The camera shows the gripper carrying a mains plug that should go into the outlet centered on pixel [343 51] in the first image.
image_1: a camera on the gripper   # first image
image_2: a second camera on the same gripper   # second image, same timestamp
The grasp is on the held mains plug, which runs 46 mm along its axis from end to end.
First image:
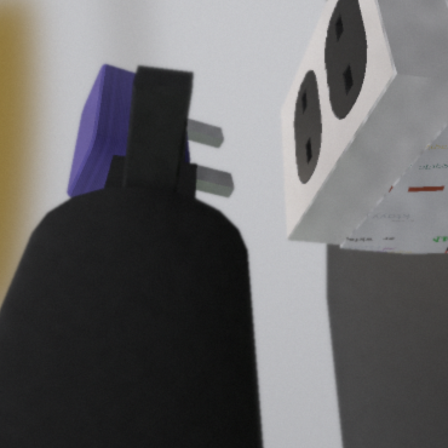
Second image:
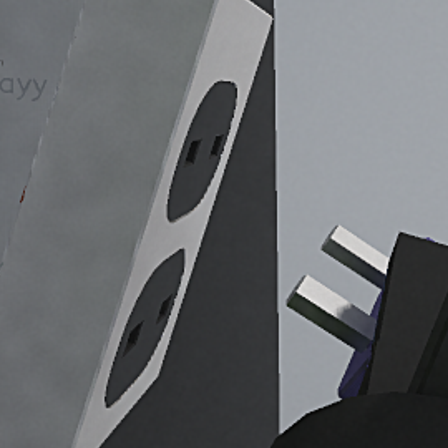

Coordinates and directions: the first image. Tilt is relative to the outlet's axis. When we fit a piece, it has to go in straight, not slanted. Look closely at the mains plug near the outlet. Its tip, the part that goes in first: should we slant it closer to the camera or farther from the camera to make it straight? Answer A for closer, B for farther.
A
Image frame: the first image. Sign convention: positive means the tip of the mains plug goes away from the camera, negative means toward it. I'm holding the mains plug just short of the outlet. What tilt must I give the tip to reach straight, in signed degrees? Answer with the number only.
-15
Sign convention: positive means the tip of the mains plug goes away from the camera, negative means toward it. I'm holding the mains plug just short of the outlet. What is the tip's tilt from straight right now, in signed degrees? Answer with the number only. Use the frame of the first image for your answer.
15
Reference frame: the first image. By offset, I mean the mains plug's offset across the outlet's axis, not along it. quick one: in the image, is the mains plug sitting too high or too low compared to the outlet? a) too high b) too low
b
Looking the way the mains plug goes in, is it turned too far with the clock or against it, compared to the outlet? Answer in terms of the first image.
Against it
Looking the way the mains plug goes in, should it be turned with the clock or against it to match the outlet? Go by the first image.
With it
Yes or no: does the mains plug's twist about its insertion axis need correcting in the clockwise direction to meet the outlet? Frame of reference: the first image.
Yes
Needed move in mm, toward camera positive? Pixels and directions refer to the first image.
10.5 mm
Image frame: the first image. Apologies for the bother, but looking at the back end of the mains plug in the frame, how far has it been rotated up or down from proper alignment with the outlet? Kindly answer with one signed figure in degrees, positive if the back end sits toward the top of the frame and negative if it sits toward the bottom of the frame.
+10°
